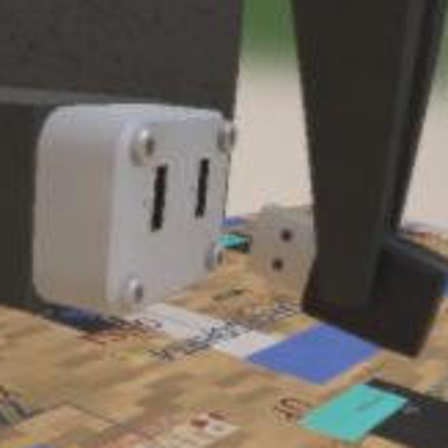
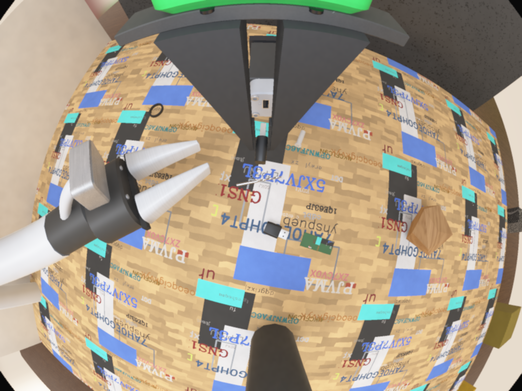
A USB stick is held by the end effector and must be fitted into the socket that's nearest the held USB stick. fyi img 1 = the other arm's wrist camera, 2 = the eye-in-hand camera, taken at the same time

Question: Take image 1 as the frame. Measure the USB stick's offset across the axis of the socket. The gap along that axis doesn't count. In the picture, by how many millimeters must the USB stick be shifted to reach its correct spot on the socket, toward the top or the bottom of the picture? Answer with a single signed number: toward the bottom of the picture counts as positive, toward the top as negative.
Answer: -4 mm
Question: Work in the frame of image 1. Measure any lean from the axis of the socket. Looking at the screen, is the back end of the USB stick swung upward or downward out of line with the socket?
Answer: downward
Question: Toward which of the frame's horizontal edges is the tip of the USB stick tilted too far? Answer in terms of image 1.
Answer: Toward the top edge
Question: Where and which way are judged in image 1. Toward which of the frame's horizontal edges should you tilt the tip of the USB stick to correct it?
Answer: Toward the bottom edge
